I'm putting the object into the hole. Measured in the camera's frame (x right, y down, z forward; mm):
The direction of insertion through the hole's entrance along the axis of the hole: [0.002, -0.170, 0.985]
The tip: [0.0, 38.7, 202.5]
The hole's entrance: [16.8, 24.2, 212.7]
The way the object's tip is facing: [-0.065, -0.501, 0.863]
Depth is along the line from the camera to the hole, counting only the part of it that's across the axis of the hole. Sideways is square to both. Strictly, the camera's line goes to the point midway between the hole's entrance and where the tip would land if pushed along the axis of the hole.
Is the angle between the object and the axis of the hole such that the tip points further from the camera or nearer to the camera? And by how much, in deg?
21° nearer

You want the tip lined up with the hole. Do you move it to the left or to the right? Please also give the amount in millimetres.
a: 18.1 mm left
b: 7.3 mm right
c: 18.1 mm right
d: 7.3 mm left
c

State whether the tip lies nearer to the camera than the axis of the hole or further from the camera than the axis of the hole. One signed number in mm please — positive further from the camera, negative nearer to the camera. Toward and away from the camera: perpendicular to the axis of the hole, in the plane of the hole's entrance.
10.5

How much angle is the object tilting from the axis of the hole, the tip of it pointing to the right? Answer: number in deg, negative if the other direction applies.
-1
